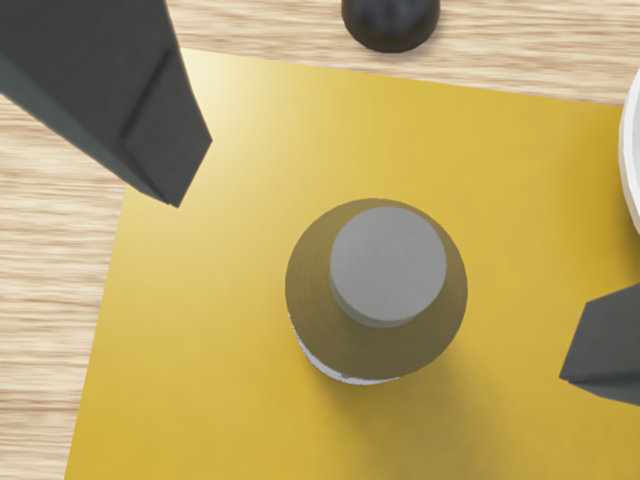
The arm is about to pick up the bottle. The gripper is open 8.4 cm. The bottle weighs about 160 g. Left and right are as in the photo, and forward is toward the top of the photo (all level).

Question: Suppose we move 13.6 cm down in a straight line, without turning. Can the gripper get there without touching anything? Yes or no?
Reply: Yes
